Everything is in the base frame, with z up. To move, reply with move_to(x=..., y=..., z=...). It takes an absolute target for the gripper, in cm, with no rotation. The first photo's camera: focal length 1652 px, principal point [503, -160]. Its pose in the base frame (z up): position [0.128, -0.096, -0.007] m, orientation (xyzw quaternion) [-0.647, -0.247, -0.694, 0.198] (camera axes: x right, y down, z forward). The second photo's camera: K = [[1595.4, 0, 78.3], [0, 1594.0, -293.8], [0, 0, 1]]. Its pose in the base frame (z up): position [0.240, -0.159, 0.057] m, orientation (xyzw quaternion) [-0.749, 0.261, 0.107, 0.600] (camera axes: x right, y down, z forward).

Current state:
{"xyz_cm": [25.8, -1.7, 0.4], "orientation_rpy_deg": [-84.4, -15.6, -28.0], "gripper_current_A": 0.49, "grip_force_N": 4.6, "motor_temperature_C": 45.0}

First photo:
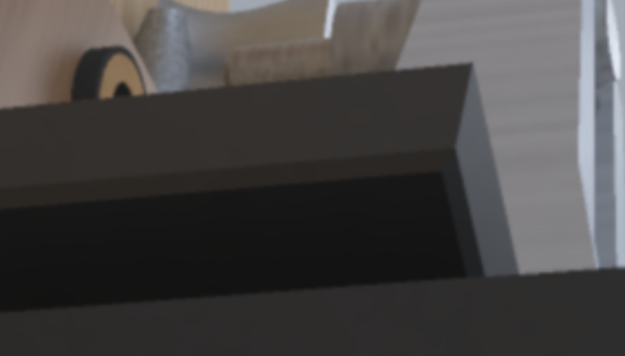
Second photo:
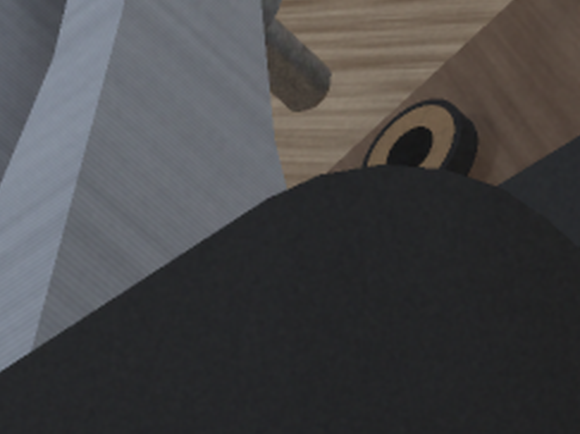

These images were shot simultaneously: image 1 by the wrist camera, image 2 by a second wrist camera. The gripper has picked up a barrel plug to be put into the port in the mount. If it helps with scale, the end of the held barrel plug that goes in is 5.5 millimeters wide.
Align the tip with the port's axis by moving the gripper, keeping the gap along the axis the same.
move_to(x=26.0, y=-1.8, z=0.5)
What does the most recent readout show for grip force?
4.6 N
